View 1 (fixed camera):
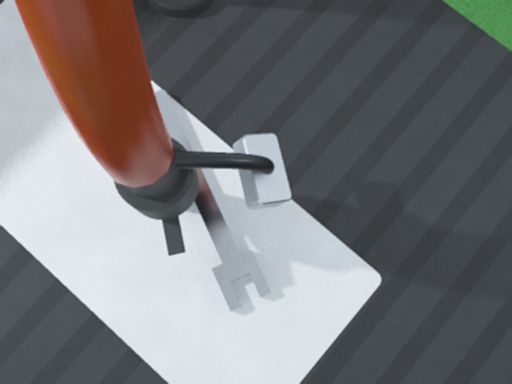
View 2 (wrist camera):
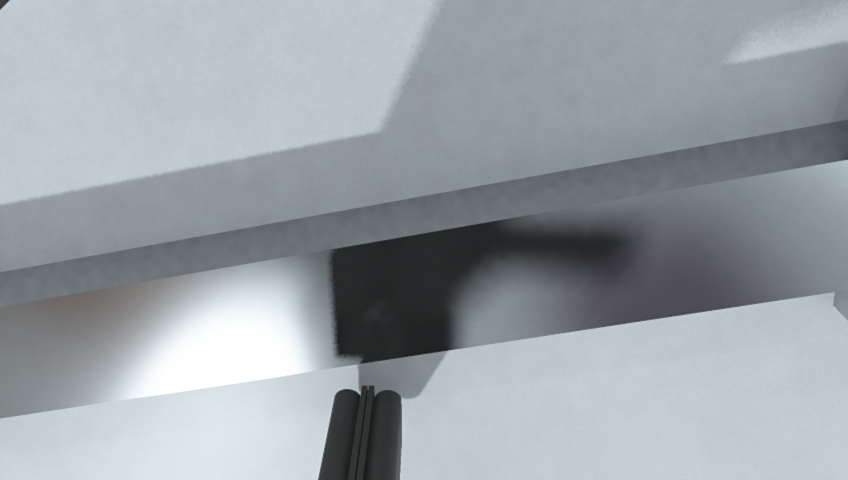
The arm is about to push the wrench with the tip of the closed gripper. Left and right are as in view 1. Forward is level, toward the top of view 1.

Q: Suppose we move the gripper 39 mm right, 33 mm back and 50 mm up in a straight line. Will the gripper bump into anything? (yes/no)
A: no
